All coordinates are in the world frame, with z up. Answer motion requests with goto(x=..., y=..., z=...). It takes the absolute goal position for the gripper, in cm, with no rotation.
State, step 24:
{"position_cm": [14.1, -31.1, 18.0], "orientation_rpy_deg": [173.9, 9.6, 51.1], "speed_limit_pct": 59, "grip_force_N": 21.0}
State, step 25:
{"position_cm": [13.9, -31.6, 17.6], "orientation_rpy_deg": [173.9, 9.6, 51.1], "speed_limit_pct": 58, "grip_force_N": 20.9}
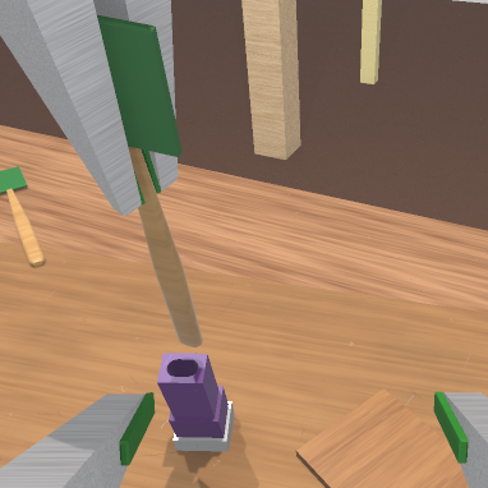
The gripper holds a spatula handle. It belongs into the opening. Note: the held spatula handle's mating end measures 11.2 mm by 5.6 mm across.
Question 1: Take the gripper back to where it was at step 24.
goto(x=14.1, y=-31.1, z=18.0)
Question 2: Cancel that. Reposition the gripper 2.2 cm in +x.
goto(x=16.1, y=-31.6, z=17.6)
